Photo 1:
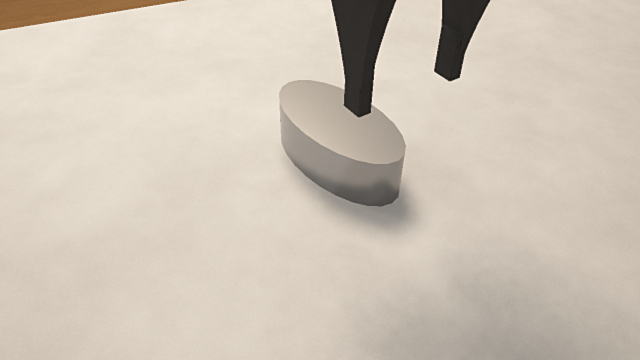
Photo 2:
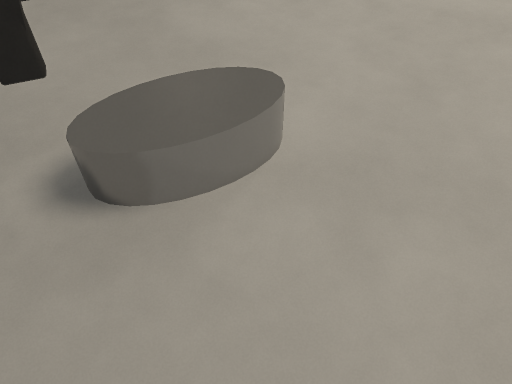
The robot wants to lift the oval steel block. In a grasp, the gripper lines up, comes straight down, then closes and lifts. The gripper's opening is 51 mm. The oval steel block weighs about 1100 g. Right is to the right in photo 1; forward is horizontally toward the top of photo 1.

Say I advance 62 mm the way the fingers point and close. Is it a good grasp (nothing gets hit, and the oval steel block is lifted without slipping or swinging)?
No
